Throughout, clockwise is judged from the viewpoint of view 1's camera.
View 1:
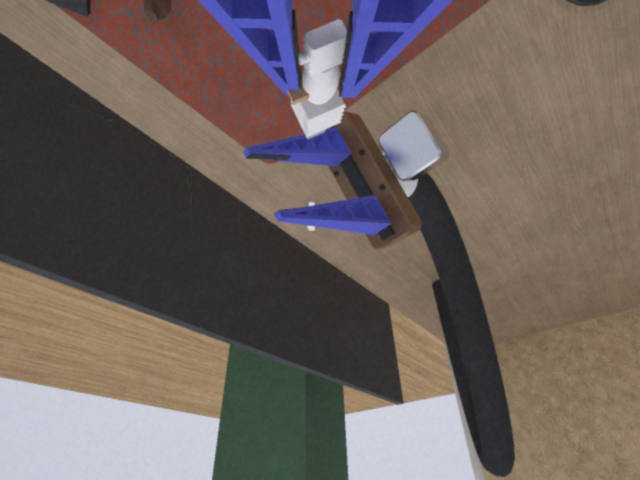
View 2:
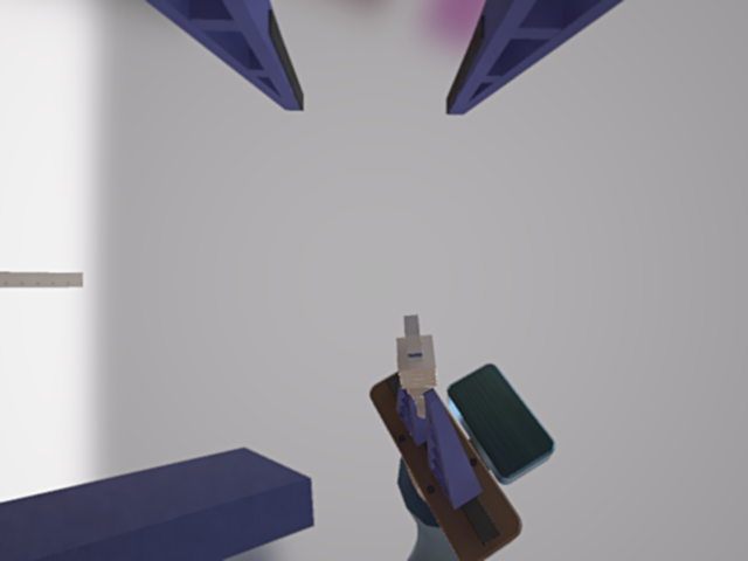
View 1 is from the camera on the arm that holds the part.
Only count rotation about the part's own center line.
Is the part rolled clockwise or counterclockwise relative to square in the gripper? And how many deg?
counterclockwise, 27 degrees
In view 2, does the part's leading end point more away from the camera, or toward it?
toward
